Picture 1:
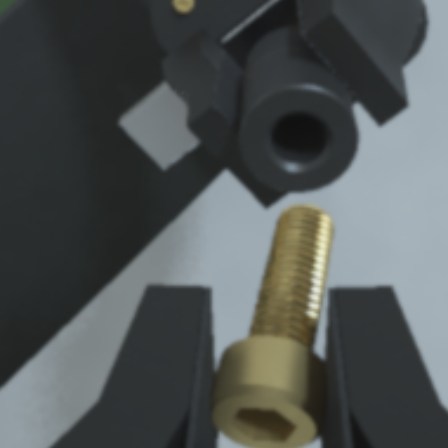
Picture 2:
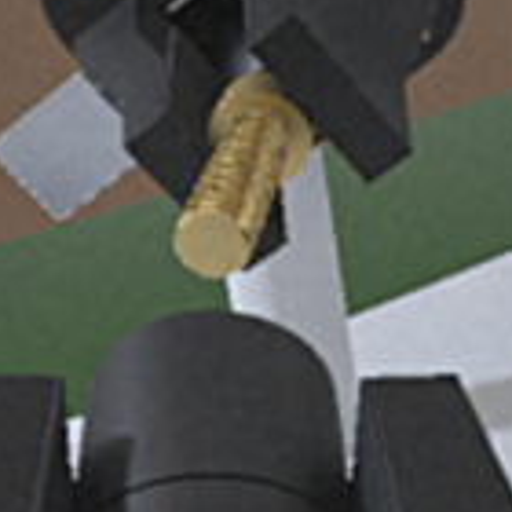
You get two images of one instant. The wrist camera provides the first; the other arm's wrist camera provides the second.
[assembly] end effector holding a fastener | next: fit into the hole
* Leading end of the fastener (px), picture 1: (305, 224)
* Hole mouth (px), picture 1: (299, 141)
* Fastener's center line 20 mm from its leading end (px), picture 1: (282, 336)
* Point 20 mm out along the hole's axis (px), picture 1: (303, 203)
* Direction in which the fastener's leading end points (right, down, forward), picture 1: [0.16, -0.46, 0.87]
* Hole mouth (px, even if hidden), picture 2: (212, 409)
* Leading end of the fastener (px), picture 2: (210, 245)
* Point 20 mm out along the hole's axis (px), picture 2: (212, 276)
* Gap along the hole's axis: 26 mm
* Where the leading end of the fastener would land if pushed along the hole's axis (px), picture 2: (210, 408)
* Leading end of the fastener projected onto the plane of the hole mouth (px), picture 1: (299, 141)

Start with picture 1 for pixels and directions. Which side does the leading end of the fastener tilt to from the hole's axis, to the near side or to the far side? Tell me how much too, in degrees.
Near side, 8°

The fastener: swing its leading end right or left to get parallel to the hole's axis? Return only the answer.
Left

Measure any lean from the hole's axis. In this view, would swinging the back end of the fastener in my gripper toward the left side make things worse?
Yes
